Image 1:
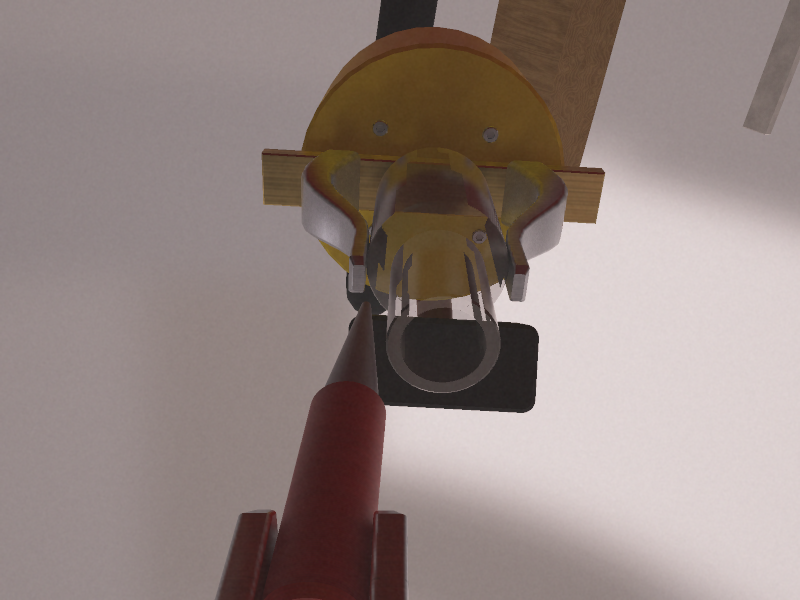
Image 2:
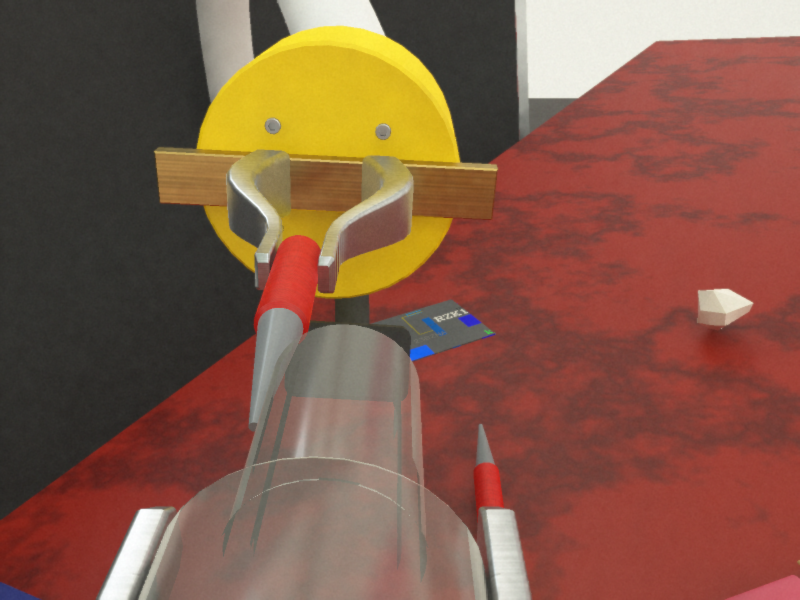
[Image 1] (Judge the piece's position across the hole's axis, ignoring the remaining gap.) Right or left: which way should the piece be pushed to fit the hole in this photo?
It should be pushed to the right.

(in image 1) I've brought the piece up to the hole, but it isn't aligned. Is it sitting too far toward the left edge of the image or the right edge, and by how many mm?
The left edge, 14.5 mm

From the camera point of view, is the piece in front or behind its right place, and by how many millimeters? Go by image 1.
In front, 9.5 mm

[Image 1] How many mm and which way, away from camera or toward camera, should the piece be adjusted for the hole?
9.5 mm away from the camera.
